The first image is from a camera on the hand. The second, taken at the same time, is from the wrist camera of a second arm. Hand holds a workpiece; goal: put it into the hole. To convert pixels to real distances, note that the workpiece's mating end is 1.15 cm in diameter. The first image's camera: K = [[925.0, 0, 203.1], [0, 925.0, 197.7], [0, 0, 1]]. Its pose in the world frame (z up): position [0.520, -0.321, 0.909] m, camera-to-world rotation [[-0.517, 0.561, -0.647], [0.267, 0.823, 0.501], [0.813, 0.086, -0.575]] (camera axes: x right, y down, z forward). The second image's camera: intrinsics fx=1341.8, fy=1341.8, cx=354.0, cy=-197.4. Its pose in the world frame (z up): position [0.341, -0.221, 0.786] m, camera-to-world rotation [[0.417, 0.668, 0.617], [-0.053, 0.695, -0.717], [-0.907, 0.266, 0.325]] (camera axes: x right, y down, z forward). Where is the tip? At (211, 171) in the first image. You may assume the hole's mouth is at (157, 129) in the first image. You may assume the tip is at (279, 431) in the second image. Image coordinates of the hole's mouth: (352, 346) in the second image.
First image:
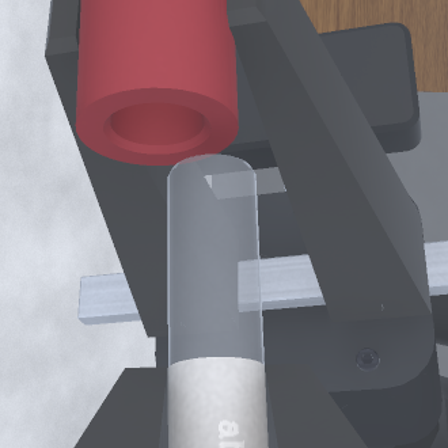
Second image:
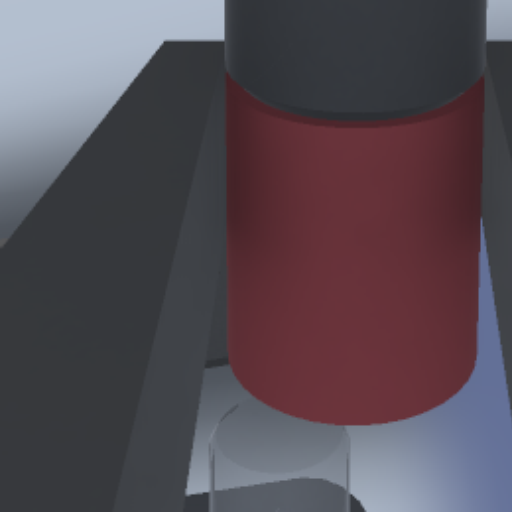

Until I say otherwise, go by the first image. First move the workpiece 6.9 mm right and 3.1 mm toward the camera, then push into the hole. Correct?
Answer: No. That move goes the wrong way. Shift the workpiece 6.9 mm left and 3.1 mm toward the camera. Then guide it straight in.
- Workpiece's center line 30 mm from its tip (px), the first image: (217, 403)
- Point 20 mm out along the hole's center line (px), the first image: (157, 277)
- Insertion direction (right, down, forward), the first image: [-0.02, -0.91, 0.41]
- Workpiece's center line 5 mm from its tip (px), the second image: (279, 486)
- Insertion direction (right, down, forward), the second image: [0.01, -0.98, -0.19]
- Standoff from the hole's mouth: 4.5 mm
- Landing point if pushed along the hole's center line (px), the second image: (279, 380)
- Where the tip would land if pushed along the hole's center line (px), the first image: (210, 140)
